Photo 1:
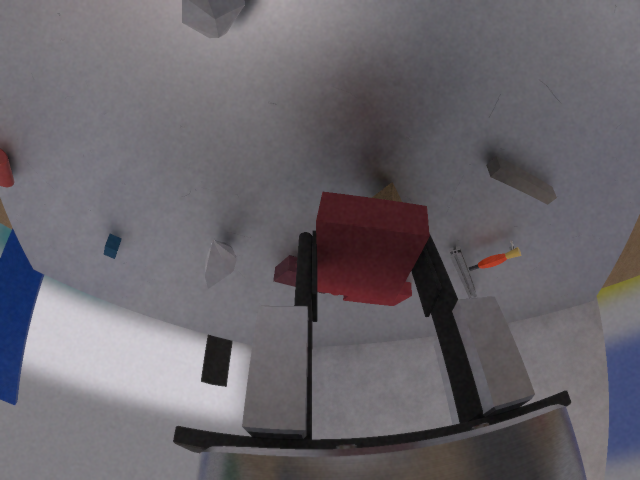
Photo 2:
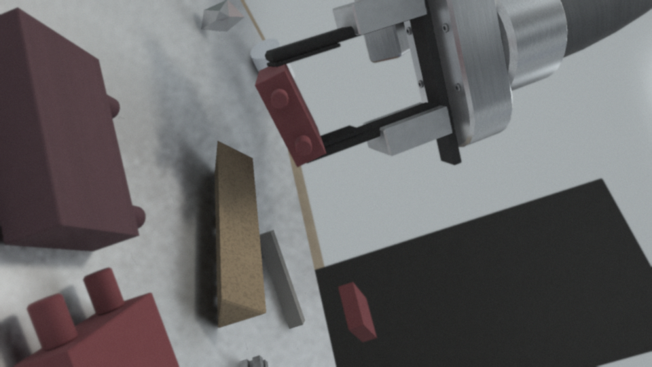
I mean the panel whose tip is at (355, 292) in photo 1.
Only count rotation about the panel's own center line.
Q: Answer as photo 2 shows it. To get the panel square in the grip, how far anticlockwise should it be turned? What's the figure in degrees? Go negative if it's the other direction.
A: -10
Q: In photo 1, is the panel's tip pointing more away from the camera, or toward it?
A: away
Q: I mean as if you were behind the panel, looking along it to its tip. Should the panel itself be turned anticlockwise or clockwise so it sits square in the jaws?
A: anticlockwise
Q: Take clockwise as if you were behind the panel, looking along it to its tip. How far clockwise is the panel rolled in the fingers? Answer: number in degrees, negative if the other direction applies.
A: 10
